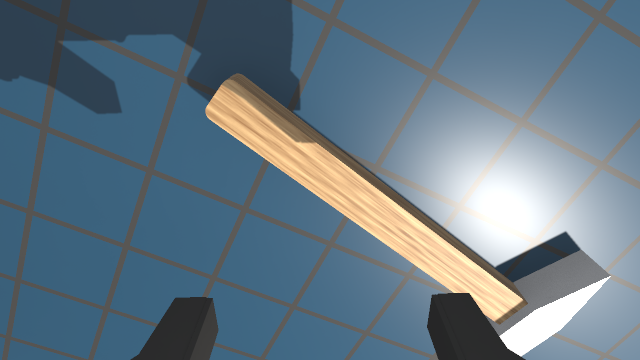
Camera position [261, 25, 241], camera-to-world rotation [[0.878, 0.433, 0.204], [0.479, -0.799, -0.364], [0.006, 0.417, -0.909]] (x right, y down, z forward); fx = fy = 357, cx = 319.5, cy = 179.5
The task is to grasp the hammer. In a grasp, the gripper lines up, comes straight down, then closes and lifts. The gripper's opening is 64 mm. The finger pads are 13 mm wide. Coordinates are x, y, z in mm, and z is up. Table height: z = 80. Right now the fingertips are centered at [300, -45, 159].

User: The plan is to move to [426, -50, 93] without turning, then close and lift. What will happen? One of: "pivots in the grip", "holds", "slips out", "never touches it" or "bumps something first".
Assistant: holds

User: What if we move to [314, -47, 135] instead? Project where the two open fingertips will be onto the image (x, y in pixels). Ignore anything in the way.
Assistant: [265, 280] and [438, 277]

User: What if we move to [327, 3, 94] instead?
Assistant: [354, 147] and [501, 144]

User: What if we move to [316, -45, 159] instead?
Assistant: [264, 332] and [470, 328]

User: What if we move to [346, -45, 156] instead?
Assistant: [345, 355] and [537, 352]

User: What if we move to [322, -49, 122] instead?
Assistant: [284, 269] and [440, 267]
